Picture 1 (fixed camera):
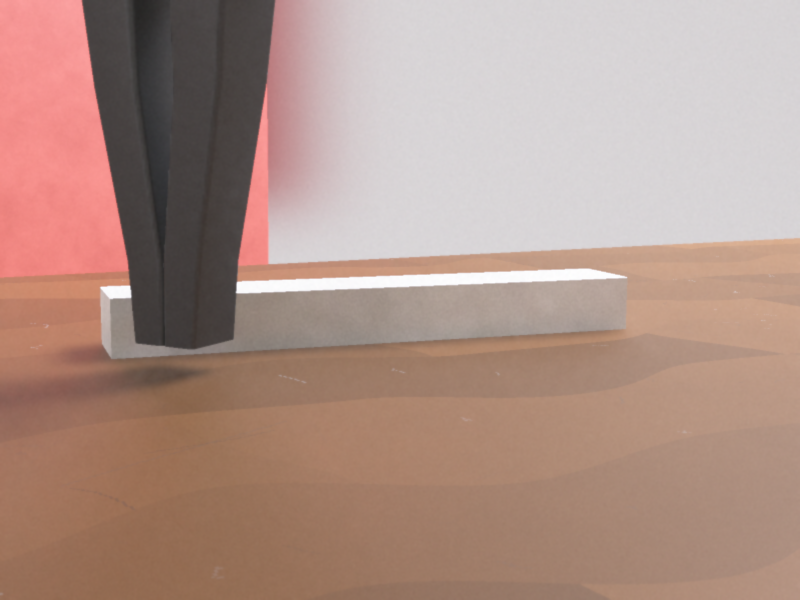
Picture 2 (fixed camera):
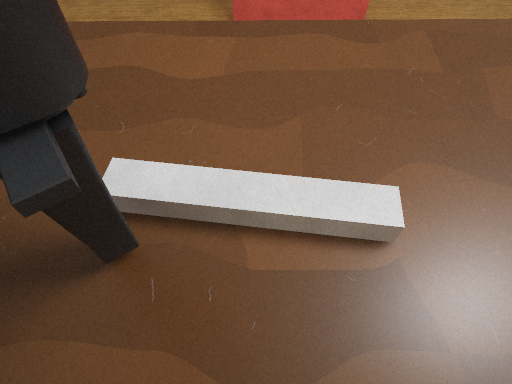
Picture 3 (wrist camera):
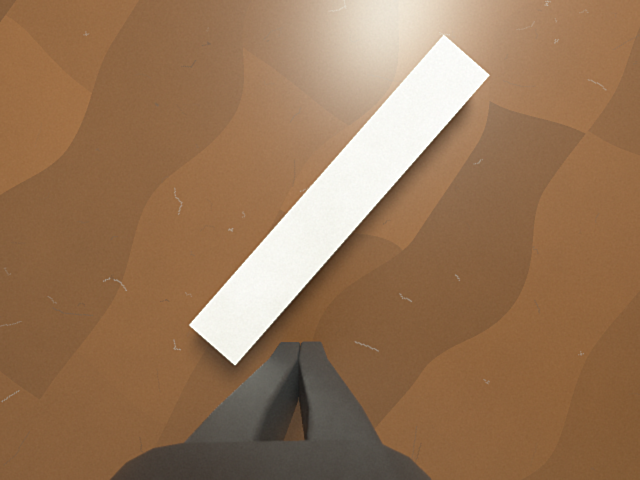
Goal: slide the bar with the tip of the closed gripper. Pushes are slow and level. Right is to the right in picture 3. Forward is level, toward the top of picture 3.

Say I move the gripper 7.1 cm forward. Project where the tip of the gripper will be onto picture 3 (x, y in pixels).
[301, 199]

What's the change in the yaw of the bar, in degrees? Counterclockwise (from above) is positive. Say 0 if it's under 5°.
-30
